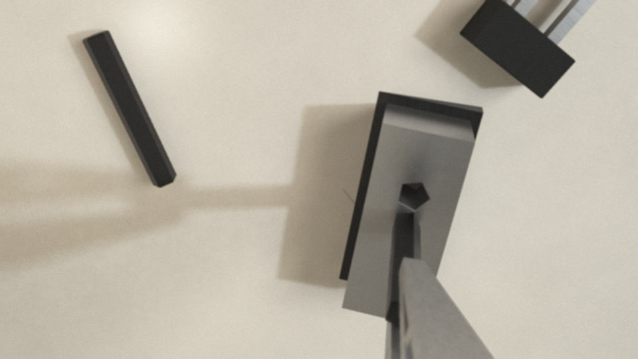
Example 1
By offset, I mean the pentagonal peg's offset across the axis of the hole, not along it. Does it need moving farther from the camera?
No.
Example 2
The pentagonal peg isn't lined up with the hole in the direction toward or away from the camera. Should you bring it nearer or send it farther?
Nearer
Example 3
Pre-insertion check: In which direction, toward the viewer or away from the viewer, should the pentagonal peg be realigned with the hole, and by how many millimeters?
Toward the viewer, 7.4 mm
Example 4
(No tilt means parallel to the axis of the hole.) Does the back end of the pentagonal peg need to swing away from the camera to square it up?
Yes
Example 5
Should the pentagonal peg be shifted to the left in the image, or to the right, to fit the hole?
It should be shifted to the right.
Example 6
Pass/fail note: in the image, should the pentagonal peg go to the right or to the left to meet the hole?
To the right
